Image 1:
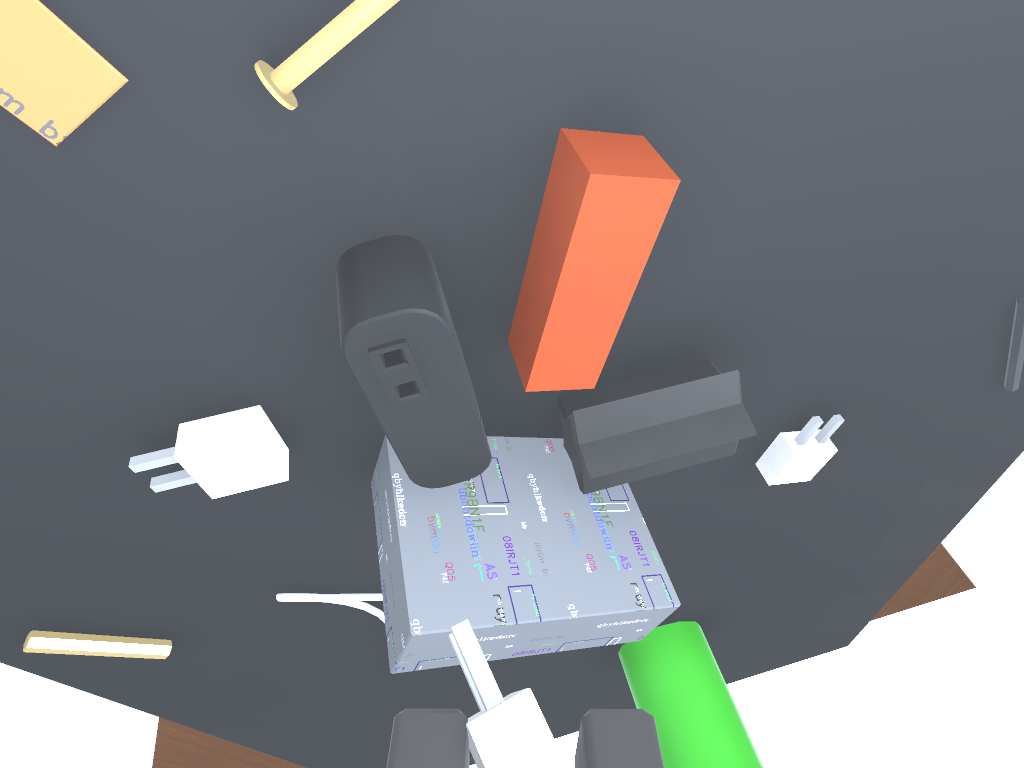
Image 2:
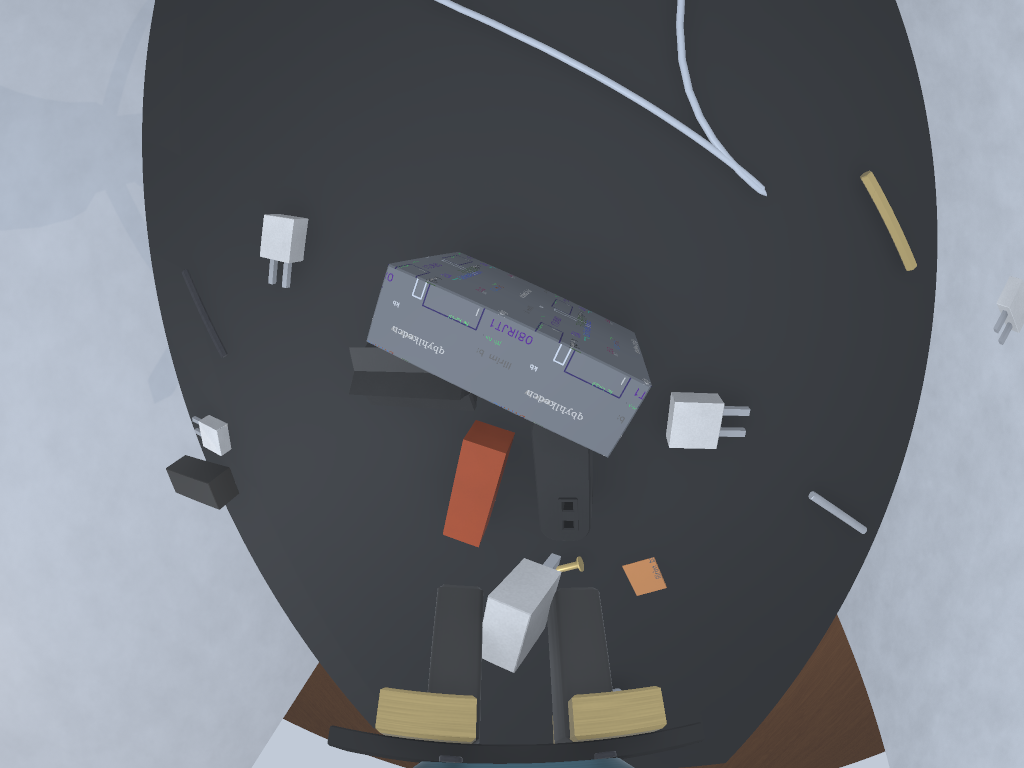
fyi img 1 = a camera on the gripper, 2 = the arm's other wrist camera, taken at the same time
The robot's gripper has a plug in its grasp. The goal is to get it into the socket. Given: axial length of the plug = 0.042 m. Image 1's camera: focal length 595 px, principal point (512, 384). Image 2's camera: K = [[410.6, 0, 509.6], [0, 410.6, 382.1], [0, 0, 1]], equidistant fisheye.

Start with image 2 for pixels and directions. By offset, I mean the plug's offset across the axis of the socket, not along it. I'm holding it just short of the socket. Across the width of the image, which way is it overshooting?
To the left.

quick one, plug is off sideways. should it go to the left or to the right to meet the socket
to the right

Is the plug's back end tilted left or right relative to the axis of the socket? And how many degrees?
14° left

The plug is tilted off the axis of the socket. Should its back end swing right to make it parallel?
Yes

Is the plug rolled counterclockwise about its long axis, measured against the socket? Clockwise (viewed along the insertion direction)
No

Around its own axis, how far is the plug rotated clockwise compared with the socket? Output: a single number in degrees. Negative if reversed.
12

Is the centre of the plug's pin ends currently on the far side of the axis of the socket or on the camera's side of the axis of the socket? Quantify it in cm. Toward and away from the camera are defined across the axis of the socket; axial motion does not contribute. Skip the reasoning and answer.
1.90 cm to the camera's side

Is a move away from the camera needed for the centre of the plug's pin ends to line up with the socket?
Yes

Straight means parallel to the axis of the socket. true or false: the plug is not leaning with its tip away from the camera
false

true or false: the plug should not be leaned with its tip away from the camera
true

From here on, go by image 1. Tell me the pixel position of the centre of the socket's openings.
(400, 376)

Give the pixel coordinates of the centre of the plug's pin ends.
(457, 628)

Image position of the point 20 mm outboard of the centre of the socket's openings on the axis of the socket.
(409, 439)

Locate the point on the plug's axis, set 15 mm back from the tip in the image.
(488, 699)

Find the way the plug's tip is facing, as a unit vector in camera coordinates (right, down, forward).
[-0.46, -0.80, 0.39]

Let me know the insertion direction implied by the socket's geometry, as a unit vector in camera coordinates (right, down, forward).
[-0.24, -0.72, 0.65]

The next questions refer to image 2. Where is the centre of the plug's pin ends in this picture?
(551, 572)

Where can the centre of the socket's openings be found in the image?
(568, 516)

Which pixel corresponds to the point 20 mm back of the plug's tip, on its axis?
(531, 599)

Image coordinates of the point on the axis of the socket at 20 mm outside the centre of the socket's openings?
(564, 542)

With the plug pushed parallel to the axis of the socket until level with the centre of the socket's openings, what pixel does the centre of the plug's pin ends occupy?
(567, 485)

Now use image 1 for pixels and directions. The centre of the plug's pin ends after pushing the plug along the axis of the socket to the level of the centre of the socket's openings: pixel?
(420, 421)
